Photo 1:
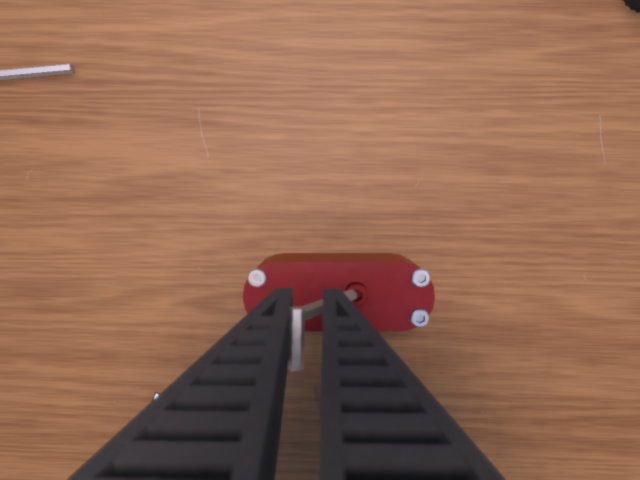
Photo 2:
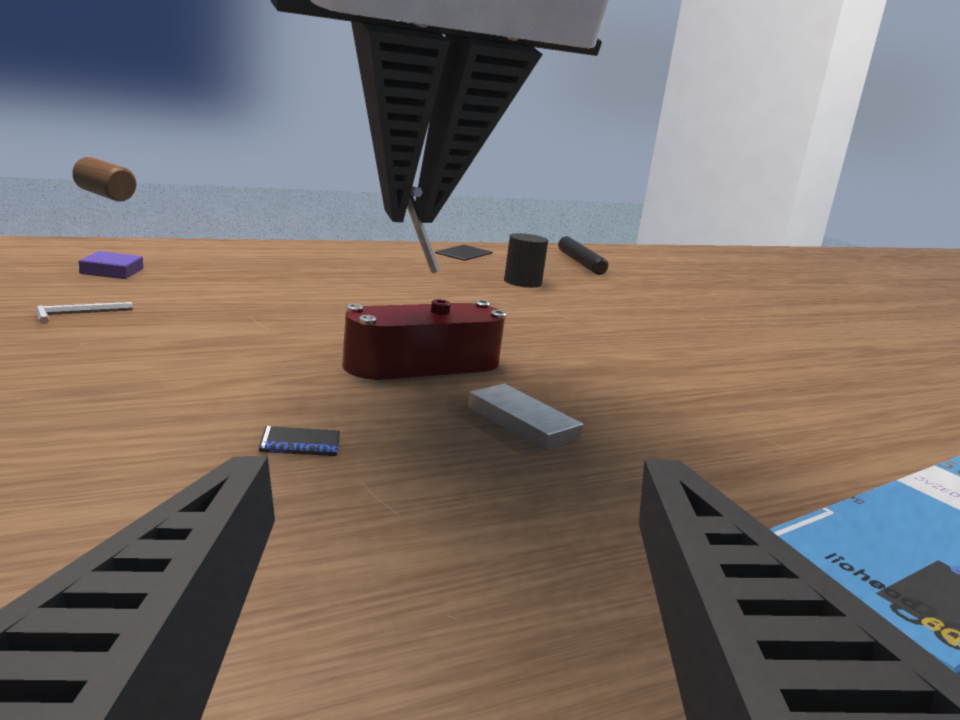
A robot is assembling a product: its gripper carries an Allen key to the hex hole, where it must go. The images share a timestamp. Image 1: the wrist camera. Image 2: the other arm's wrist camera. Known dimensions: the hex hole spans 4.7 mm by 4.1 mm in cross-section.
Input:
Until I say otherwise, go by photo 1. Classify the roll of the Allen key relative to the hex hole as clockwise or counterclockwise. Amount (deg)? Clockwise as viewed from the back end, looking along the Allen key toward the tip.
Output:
0 degrees

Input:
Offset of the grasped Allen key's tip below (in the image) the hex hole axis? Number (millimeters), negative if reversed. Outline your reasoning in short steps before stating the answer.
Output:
Tip at (351, 295), hex hole at (356, 295)
Gap along the axis ≈ 12.0 mm
Pushed straight in, it lands at (349, 286)
Its miss has a component of 9.2 px up in the image
Scale that way ≈ 2.81 px/mm
Offset = 9.2 / 2.81 = 3.3 mm
So: -3.3

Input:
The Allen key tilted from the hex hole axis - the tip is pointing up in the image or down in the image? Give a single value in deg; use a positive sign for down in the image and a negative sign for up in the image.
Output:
5
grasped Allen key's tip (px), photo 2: (435, 271)
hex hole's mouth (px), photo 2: (441, 301)
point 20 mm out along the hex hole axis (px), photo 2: (446, 254)
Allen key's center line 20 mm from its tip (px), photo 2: (419, 226)
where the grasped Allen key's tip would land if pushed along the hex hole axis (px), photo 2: (432, 299)

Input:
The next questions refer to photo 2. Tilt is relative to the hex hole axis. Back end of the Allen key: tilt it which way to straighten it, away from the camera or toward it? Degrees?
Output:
Away from the camera, 7°

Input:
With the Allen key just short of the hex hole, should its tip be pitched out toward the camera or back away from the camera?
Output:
Out toward the camera
